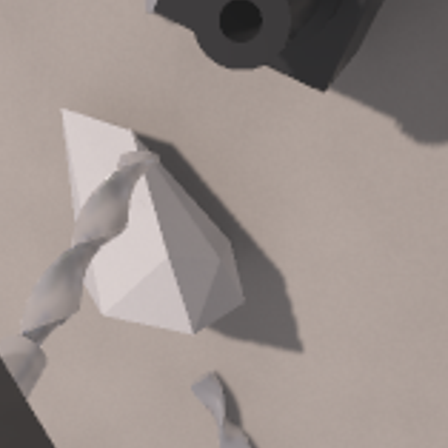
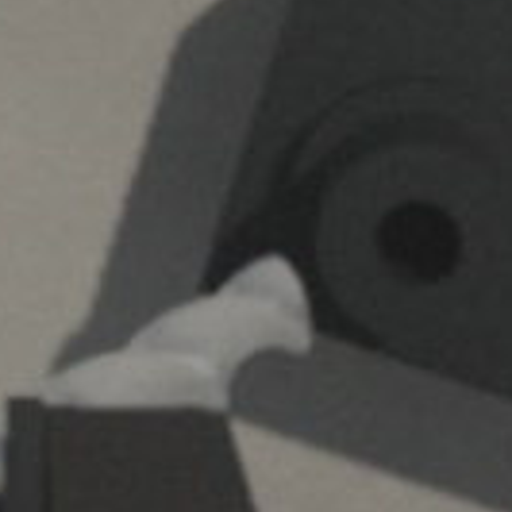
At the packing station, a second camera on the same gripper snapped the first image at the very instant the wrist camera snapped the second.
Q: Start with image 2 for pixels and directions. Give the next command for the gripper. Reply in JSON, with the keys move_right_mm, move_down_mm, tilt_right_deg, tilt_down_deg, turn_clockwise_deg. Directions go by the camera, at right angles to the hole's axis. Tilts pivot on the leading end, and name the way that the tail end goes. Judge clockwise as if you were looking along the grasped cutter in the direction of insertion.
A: {"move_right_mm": 7.4, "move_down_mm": 1.7, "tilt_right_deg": 16, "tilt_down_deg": 0, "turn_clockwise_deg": 0}

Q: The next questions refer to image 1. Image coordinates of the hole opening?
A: [240, 20]

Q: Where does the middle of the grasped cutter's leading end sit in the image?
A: [139, 159]

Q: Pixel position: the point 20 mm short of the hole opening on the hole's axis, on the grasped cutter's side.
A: [185, 72]

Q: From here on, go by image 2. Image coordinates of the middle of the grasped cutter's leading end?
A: [284, 304]

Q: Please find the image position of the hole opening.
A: [417, 243]

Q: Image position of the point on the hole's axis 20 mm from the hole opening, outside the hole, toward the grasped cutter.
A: [424, 309]

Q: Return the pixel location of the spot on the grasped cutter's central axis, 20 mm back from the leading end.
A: [151, 387]

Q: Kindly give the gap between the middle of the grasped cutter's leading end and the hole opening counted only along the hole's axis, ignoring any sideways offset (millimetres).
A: 28.4 mm

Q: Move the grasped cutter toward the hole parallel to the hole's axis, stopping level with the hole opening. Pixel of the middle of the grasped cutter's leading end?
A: [297, 212]

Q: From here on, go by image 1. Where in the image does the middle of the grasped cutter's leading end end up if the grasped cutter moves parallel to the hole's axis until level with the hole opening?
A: [220, 77]

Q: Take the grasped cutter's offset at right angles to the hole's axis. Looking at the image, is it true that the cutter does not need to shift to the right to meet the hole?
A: No

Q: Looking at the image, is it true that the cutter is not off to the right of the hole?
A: Yes
